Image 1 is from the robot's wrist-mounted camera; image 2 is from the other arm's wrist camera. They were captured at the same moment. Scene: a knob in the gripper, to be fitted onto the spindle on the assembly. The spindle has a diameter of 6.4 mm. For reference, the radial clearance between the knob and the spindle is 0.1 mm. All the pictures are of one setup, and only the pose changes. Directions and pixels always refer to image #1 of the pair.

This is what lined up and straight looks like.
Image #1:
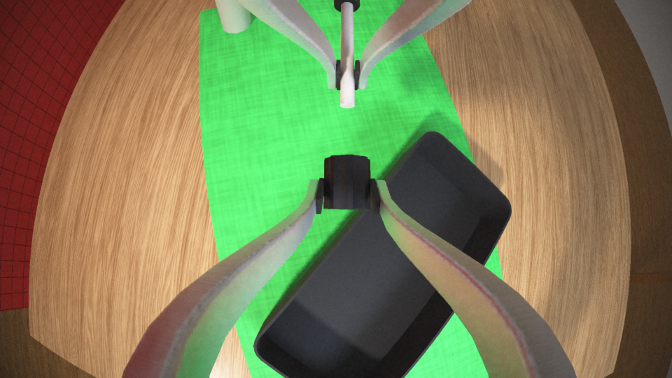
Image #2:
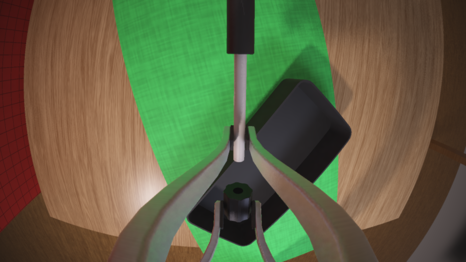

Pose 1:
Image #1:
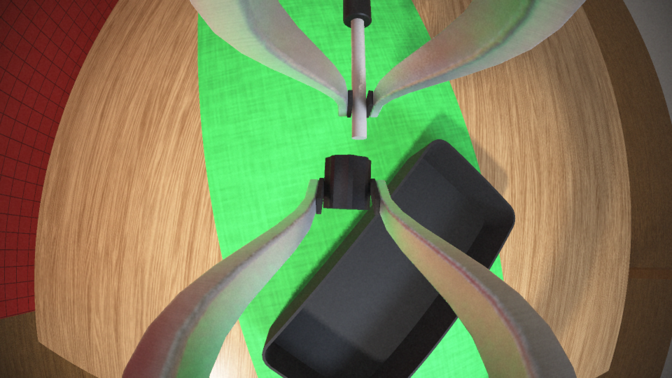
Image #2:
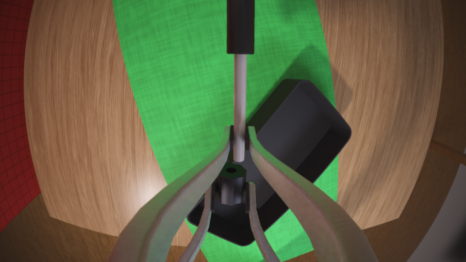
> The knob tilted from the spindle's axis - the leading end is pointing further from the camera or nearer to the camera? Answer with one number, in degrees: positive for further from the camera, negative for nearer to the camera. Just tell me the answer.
2.5
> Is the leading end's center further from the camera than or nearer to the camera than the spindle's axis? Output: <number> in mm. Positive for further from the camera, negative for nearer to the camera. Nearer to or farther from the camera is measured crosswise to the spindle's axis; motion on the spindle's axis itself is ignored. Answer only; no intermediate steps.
1
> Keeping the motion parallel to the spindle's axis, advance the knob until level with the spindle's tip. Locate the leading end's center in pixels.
[348, 138]
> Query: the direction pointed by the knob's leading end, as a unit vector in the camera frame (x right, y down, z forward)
[0.04, -1.00, 0.09]

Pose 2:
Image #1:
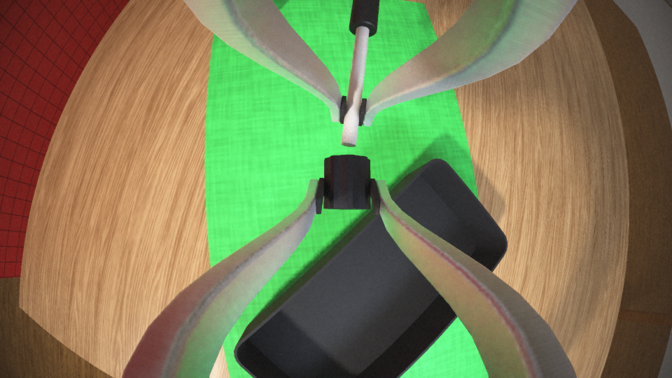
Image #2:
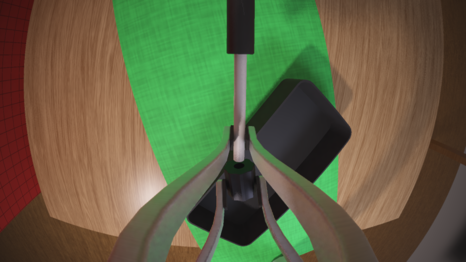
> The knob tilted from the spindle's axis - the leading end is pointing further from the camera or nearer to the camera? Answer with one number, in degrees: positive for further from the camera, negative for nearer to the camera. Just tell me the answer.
0.8
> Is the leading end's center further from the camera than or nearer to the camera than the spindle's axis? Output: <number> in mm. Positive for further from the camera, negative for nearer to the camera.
2
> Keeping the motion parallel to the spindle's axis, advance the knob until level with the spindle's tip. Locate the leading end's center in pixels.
[349, 146]
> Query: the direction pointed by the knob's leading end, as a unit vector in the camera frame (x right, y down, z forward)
[0.01, -1.00, 0.10]

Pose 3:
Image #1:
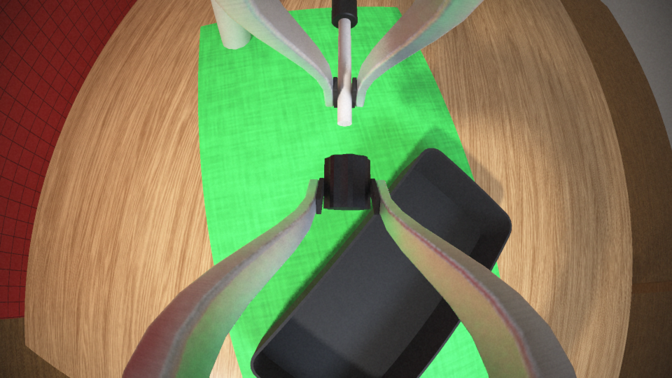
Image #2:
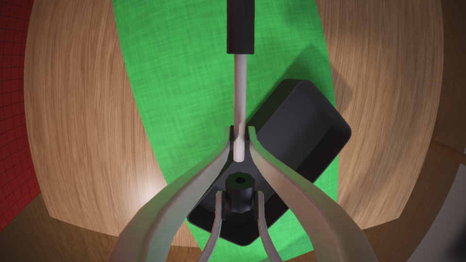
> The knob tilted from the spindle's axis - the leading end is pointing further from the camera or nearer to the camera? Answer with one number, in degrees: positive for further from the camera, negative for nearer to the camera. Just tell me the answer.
-1.3
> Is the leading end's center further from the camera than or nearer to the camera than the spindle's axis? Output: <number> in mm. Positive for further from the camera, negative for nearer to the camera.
1
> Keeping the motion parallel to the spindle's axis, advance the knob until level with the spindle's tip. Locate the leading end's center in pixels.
[347, 124]
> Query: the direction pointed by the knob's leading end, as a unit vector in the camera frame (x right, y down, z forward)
[0.01, -0.99, 0.13]
